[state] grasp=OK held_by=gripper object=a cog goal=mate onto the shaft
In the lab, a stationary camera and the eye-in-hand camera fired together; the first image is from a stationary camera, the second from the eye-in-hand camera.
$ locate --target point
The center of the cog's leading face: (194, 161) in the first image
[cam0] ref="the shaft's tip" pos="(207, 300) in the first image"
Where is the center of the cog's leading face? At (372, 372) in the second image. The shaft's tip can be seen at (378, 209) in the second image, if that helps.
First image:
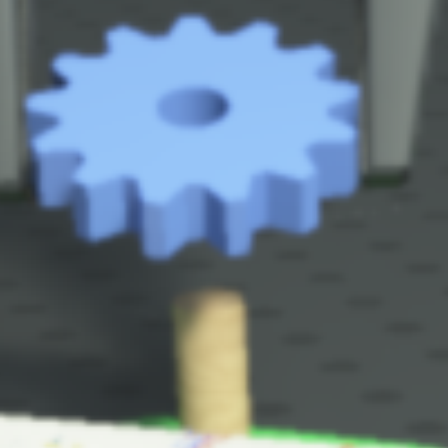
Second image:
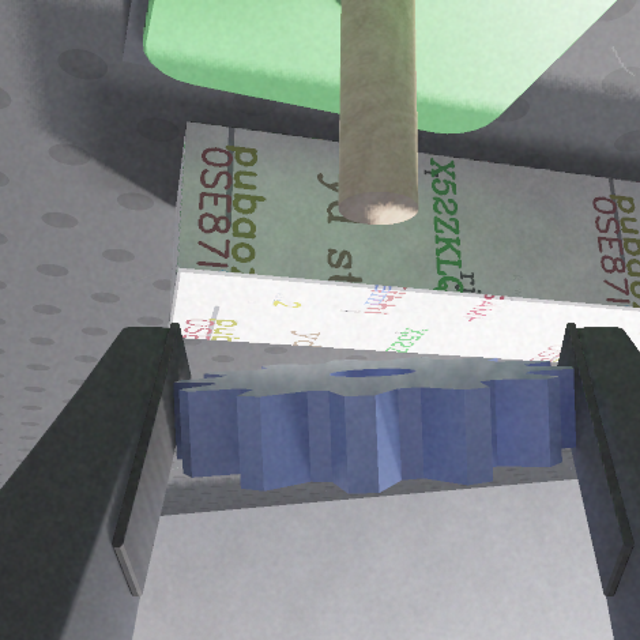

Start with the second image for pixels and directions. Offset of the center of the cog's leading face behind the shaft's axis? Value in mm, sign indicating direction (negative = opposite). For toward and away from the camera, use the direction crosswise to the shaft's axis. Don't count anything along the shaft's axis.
0.7

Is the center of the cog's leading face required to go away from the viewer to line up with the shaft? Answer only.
no

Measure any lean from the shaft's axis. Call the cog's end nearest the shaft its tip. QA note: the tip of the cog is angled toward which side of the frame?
Left

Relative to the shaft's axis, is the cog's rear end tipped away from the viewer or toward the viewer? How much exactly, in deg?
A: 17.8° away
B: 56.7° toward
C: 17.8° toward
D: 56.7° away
A

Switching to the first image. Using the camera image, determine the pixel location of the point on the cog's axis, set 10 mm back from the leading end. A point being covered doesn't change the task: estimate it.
(193, 107)

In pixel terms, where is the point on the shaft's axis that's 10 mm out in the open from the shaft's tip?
(204, 241)

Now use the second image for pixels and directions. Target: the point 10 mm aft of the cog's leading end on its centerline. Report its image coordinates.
(375, 446)

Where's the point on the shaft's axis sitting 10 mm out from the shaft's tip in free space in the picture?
(378, 275)

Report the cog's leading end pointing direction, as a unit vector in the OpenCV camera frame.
[-0.04, -1.00, -0.03]

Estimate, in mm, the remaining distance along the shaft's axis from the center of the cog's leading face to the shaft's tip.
23.6 mm

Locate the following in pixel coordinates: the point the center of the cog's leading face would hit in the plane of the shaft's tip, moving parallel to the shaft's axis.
(372, 211)

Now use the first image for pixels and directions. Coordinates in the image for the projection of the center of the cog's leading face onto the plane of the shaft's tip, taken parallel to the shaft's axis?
(202, 302)

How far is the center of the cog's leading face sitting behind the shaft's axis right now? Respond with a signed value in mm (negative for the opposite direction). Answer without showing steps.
-0.7
